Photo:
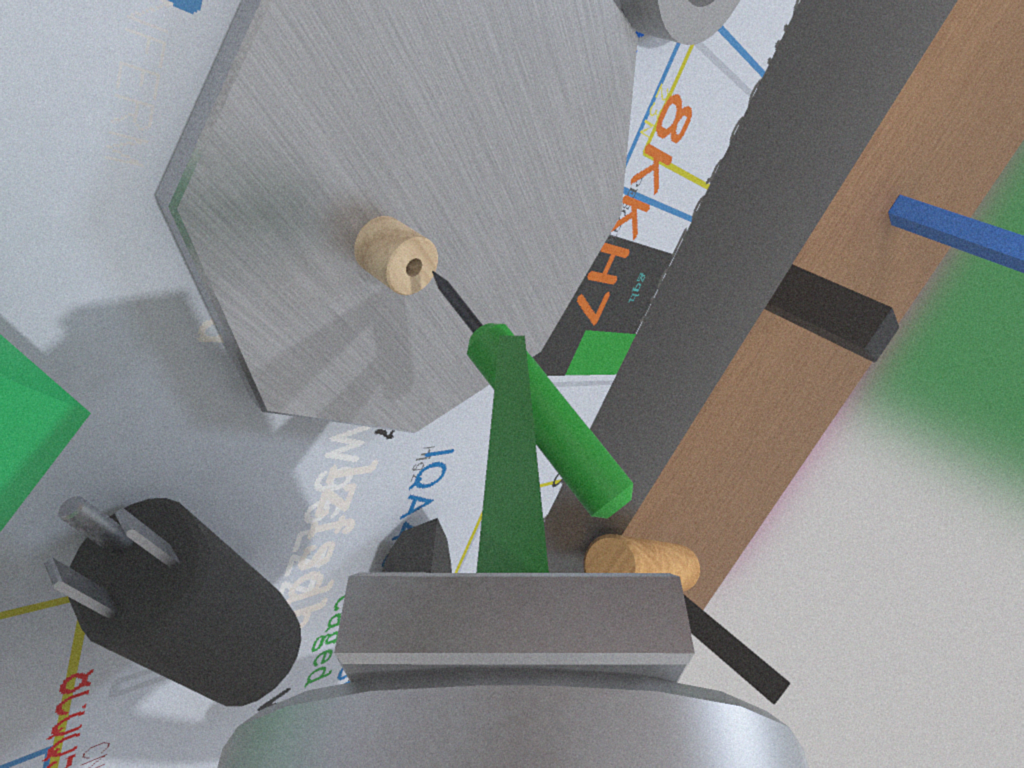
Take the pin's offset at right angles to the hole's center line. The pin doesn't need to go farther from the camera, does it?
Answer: Yes, it does.
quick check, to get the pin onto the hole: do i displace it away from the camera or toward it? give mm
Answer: away from the camera, 1.6 mm
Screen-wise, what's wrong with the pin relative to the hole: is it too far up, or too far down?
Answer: It's too far up on the screen.
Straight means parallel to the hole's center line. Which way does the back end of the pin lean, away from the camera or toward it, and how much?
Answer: Away from the camera, 18 degrees.
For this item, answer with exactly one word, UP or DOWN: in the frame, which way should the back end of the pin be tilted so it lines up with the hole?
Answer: UP
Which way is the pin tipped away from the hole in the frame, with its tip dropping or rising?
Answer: rising
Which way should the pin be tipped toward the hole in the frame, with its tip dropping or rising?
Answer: dropping
